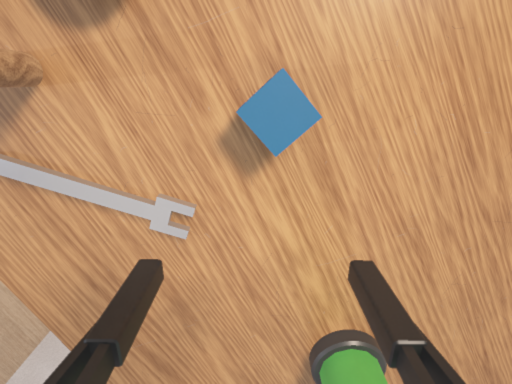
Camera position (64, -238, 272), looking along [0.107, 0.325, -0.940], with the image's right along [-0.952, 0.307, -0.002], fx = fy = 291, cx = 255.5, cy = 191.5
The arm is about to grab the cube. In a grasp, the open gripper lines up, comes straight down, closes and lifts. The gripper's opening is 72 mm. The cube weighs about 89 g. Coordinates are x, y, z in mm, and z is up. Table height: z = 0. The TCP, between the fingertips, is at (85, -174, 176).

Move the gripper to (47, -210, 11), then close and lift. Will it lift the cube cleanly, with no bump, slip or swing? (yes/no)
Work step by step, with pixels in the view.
Open fingertips: (244, 111) and (326, 111)
Their height above the table: 11 mm
Way in: a finger hits the cube at (240, 108).
Answer: no
